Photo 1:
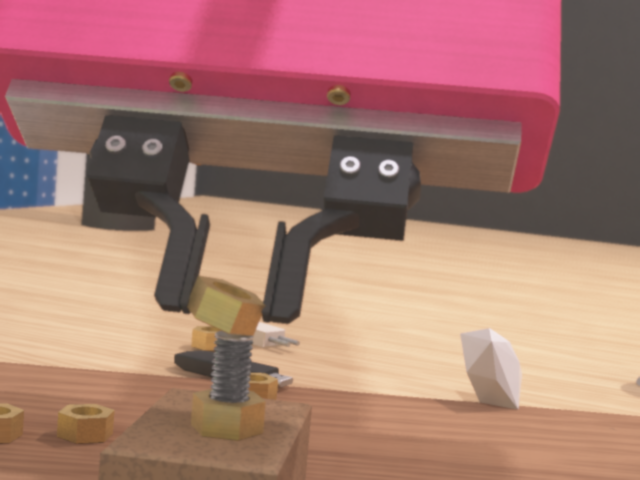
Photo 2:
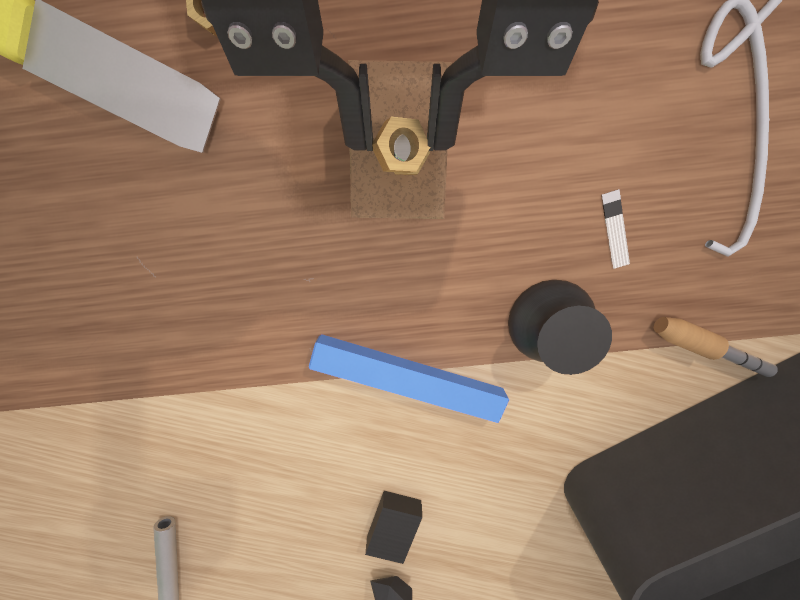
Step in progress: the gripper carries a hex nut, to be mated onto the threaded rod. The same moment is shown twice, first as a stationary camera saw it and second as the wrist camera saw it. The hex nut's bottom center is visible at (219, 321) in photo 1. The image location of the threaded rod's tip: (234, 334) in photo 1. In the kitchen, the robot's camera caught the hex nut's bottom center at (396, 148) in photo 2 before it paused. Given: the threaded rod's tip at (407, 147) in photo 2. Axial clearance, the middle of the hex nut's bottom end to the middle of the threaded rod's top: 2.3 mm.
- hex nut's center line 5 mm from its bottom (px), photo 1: (228, 298)
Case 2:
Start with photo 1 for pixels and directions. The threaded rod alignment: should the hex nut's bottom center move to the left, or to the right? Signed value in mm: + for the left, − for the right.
-3
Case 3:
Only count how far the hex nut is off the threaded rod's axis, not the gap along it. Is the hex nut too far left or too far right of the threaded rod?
left
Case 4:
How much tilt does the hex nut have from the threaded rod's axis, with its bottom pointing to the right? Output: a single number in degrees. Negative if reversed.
-18
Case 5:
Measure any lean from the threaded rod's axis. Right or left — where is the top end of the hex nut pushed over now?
It is pushed over to the right.
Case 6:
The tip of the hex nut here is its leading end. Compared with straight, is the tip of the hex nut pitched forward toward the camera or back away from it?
The tip is pitched back away from the camera.
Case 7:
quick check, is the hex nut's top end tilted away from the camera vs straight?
no
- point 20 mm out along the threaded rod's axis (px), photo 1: (242, 234)
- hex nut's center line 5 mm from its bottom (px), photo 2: (402, 145)
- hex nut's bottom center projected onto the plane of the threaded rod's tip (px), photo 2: (396, 149)
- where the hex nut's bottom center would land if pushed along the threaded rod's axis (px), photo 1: (218, 333)
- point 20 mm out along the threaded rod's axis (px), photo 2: (409, 136)
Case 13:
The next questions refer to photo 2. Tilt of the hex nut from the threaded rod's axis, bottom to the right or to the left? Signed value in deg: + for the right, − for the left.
-18
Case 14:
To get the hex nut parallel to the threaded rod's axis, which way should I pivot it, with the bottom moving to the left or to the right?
right
